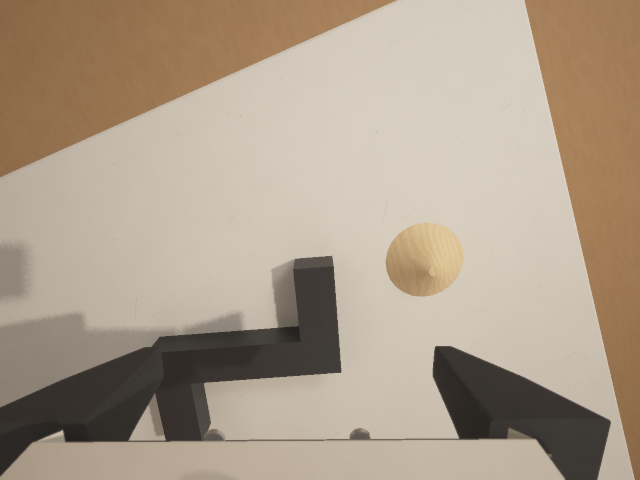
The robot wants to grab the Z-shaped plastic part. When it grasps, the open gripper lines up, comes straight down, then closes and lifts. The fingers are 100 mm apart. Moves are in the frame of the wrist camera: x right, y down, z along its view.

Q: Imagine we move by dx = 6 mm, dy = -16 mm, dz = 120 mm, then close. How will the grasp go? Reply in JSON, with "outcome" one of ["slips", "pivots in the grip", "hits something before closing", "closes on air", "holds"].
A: {"outcome": "holds"}

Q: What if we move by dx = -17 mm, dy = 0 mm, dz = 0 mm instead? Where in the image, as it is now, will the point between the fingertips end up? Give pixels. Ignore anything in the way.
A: [250, 361]

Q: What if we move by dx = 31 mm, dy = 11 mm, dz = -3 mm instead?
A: [384, 394]

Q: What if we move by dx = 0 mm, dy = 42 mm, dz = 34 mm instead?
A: [302, 429]

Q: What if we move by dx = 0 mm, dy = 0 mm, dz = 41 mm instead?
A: [303, 333]

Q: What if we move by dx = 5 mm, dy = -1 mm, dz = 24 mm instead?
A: [313, 339]

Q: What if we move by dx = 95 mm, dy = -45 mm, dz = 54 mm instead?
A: [488, 240]

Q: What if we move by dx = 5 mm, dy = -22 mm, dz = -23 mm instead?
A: [308, 314]

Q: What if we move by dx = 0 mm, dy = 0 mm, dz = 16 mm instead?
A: [300, 348]
